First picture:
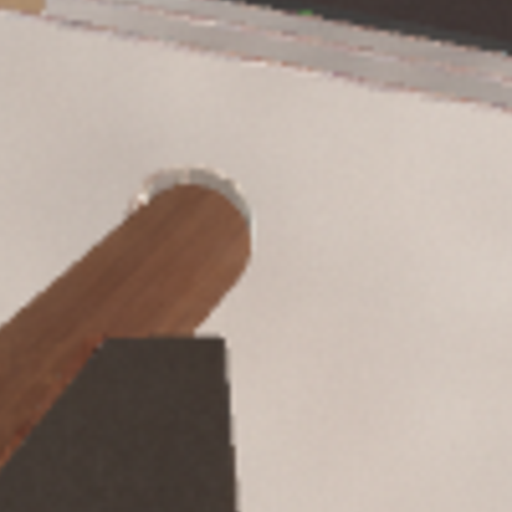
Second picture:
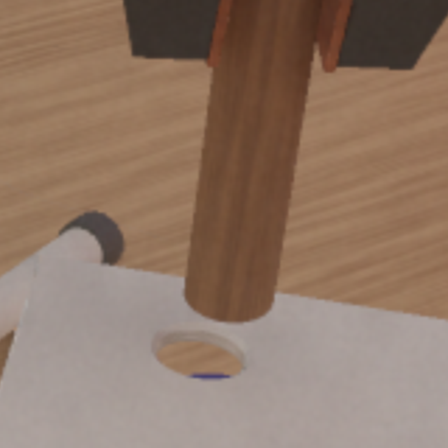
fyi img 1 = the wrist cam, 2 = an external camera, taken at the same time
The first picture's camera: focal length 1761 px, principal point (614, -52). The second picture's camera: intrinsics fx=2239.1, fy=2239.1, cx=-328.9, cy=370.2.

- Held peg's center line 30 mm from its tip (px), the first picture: (45, 390)
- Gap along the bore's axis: 7.0 mm
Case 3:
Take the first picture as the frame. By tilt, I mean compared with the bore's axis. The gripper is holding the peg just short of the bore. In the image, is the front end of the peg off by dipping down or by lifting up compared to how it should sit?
up
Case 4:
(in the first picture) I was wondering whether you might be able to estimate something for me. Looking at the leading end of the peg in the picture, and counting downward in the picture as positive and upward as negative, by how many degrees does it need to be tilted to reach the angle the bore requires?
+3.8°
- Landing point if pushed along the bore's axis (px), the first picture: (213, 222)
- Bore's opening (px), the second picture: (201, 350)
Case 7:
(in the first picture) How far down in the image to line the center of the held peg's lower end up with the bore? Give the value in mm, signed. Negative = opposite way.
+0.5
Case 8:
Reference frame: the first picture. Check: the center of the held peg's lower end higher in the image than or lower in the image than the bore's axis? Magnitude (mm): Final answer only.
Higher, 0.5 mm
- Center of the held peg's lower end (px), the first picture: (191, 242)
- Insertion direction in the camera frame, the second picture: [-0.01, 0.81, 0.58]
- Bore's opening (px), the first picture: (190, 228)
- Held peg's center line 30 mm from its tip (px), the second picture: (263, 58)
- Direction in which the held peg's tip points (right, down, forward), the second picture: [0.04, 0.78, 0.63]
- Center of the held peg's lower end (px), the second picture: (228, 296)
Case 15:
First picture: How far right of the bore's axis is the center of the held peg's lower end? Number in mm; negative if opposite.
+2.0
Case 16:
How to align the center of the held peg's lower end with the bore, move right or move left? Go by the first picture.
Left
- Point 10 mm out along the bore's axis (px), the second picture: (214, 274)
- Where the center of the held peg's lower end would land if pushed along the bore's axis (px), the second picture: (218, 348)
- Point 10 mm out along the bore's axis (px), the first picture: (156, 258)
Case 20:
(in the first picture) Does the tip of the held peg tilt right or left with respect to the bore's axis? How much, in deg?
Right, 2.4°
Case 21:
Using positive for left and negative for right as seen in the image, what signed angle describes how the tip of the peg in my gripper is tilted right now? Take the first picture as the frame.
-2.4°
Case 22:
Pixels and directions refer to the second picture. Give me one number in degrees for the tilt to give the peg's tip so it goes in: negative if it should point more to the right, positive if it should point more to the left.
+1.6°
